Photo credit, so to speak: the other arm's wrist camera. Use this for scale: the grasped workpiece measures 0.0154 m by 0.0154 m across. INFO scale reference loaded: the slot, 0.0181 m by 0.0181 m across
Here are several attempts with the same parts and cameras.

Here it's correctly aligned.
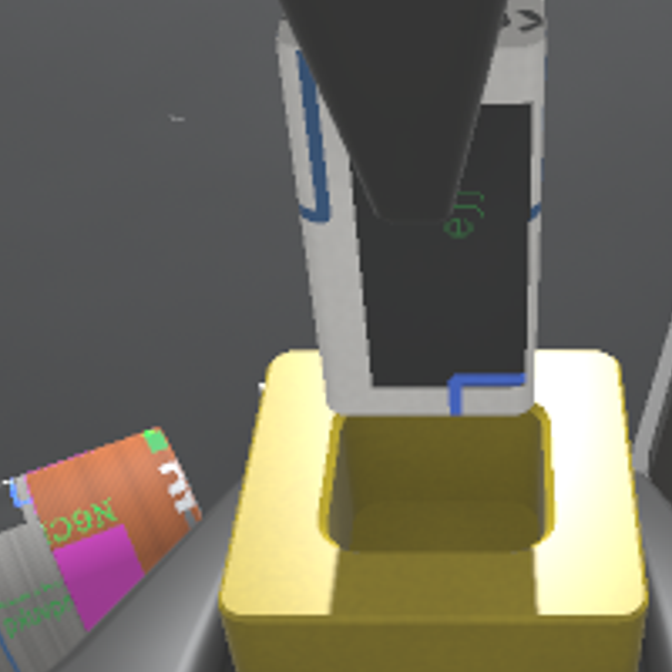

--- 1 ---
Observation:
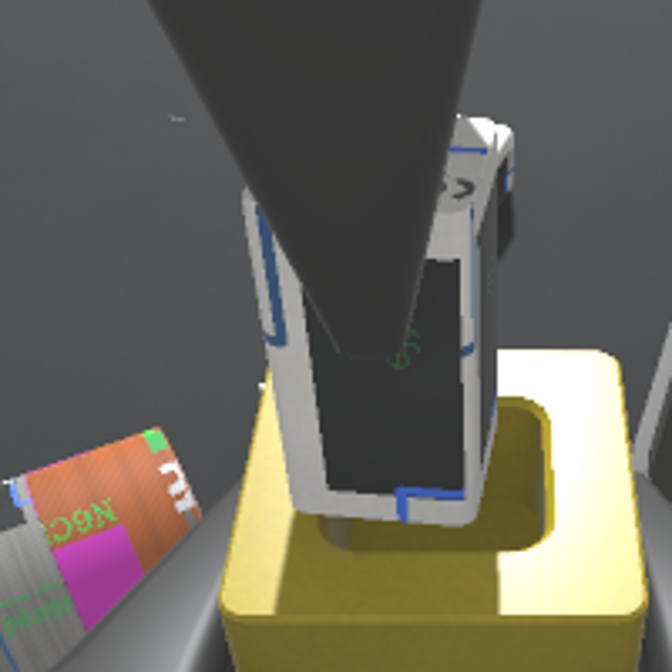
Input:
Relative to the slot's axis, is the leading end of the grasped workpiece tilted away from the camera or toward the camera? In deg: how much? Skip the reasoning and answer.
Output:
toward, 3.8 degrees

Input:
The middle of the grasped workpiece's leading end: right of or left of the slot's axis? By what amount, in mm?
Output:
left, 3 mm

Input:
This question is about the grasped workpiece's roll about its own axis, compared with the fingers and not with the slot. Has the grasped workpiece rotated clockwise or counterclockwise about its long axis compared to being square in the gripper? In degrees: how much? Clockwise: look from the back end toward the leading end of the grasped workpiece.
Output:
clockwise, 7.2 degrees
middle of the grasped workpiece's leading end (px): [398, 460]
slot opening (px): [439, 468]

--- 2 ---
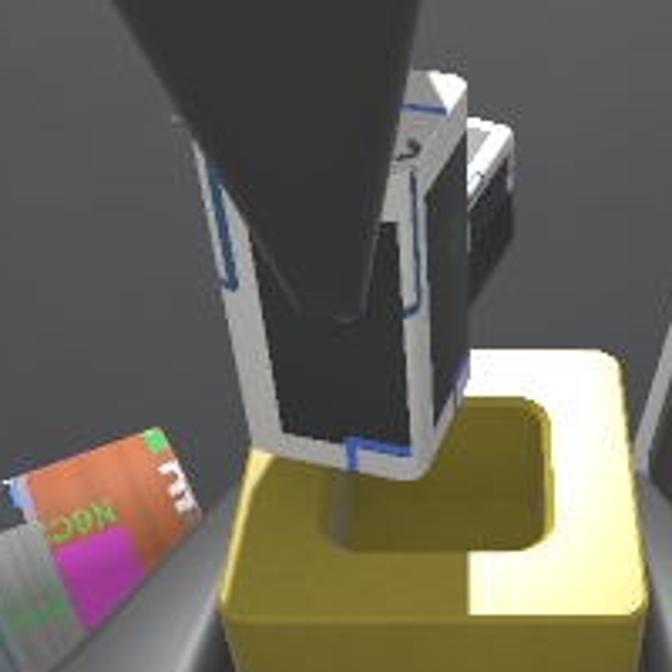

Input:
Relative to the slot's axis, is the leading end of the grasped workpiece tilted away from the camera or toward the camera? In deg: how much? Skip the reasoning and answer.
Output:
toward, 0.2 degrees

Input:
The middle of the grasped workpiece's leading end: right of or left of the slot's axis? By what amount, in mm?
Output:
left, 6 mm

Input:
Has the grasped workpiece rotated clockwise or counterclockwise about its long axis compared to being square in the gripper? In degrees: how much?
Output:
clockwise, 15.8 degrees
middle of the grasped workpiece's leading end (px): [364, 409]
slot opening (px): [439, 468]

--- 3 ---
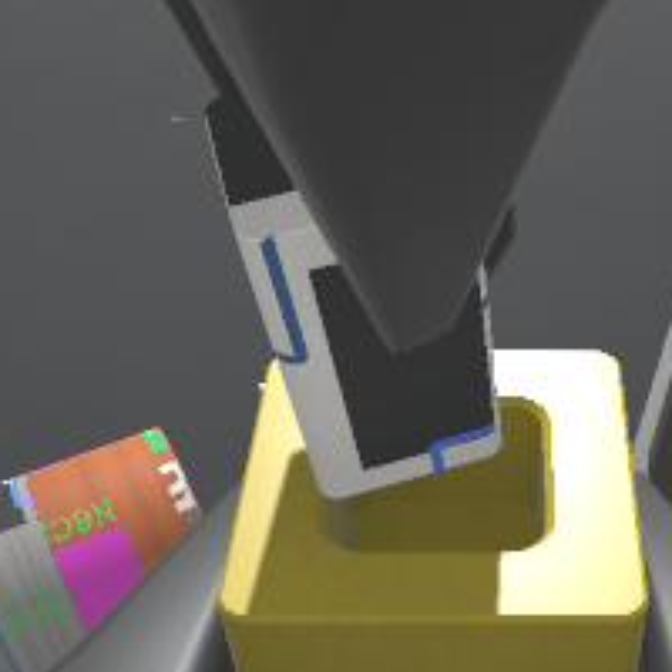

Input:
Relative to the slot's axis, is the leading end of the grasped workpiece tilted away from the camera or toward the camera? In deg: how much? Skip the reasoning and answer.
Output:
away, 9.2 degrees

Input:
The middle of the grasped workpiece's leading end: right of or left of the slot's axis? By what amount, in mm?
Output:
left, 4 mm

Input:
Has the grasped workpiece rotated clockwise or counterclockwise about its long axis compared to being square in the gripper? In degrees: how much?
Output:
clockwise, 12.3 degrees
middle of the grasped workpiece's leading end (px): [393, 409]
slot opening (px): [439, 468]

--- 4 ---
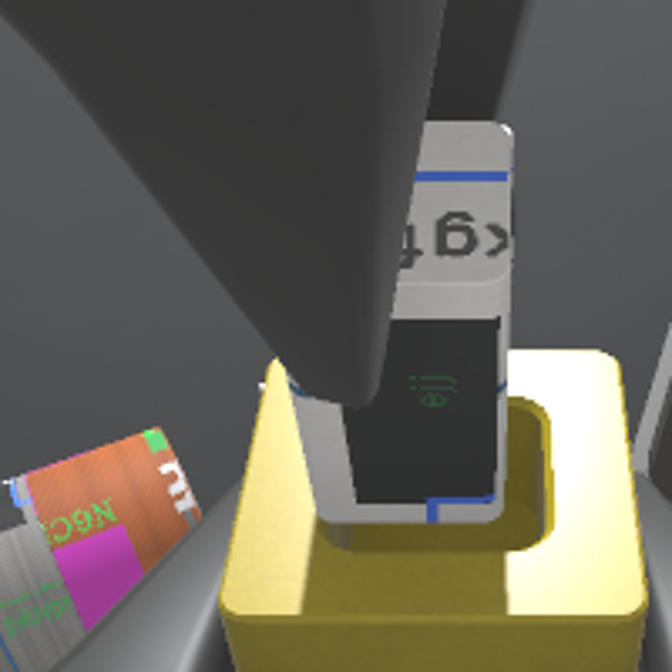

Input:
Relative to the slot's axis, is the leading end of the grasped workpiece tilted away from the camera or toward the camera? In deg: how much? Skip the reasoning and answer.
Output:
away, 11.0 degrees

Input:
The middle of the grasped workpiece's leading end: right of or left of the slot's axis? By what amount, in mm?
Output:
left, 2 mm

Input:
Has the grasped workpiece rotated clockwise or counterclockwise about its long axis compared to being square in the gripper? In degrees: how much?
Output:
counterclockwise, 17.2 degrees
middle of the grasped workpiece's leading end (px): [411, 447]
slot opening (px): [439, 468]

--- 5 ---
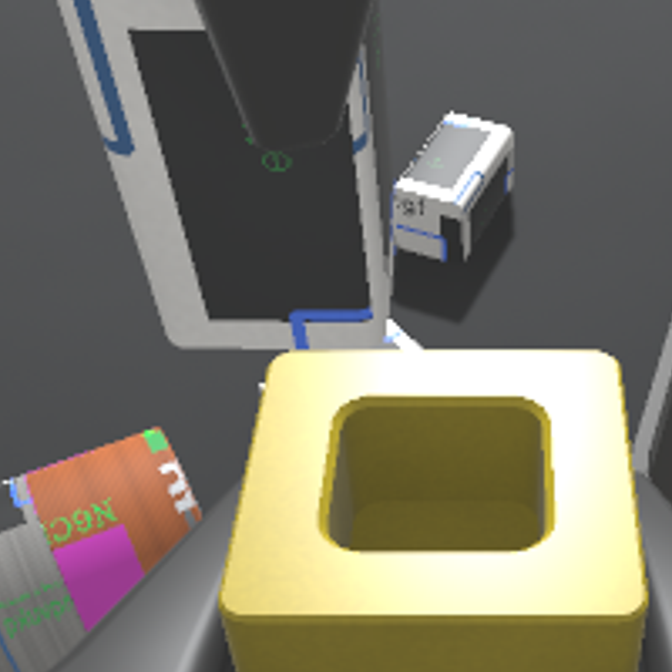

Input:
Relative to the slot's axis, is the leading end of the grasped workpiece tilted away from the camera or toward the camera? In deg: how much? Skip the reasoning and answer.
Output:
away, 9.0 degrees

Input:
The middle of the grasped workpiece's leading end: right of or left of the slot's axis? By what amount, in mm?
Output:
left, 10 mm
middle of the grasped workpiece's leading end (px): [286, 272]
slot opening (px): [439, 468]

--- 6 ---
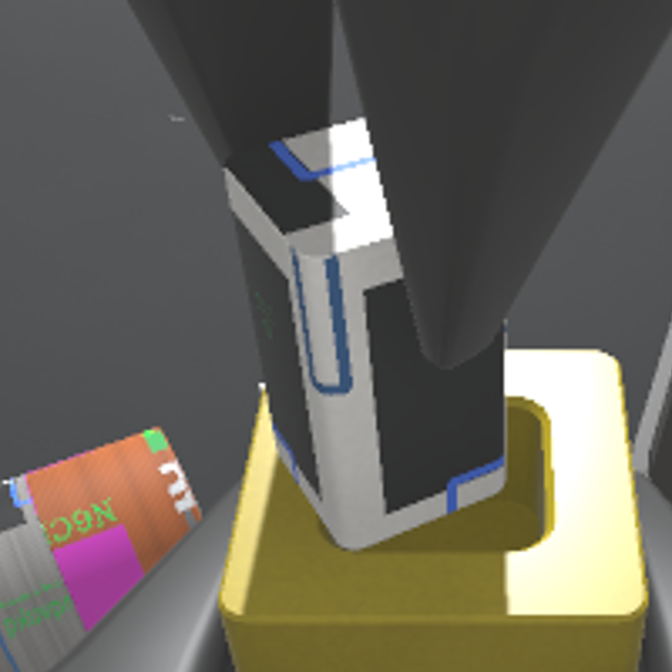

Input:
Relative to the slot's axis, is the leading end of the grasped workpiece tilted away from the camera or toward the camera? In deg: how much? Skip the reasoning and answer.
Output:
0.0 degrees

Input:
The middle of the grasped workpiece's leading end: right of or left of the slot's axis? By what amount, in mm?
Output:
left, 4 mm

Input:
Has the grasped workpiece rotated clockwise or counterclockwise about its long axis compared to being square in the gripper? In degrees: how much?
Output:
clockwise, 12.5 degrees
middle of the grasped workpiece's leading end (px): [389, 465]
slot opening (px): [439, 468]

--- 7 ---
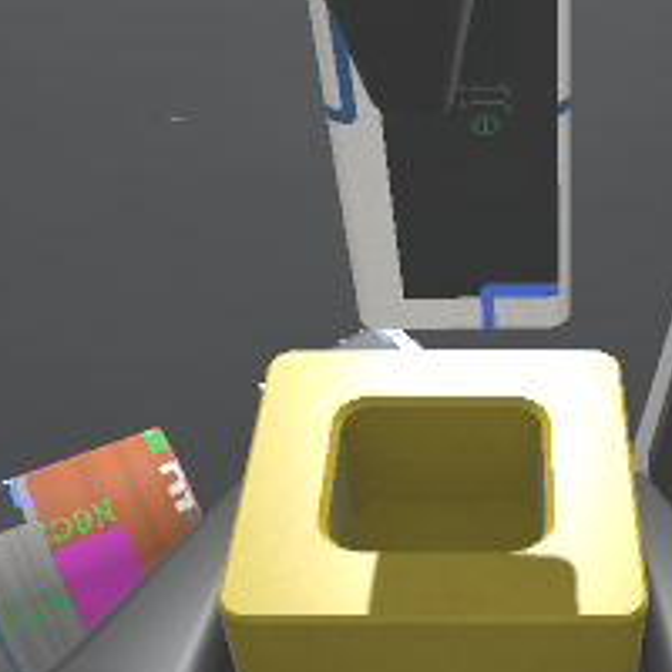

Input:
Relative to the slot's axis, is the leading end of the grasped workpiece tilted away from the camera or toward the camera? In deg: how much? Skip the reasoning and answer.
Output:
away, 0.4 degrees

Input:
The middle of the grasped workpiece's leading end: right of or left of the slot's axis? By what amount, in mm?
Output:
right, 3 mm
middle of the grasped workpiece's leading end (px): [468, 268]
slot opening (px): [439, 468]
